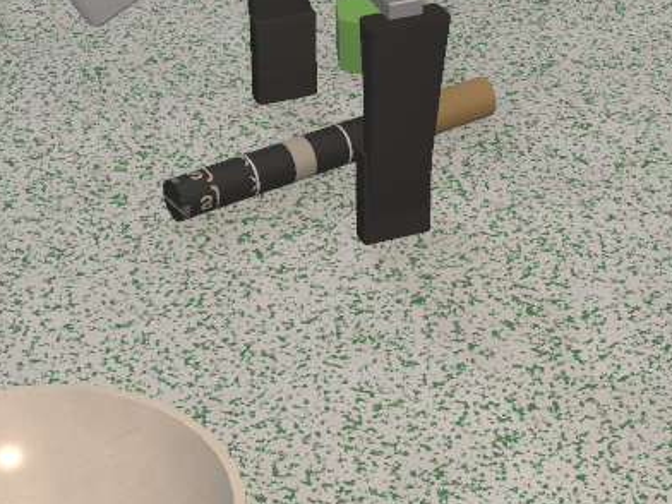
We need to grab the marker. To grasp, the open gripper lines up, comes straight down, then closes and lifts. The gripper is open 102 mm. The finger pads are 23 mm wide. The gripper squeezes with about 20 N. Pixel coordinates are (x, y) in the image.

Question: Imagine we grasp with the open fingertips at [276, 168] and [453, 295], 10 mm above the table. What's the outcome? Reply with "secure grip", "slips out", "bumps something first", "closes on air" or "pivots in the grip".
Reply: bumps something first
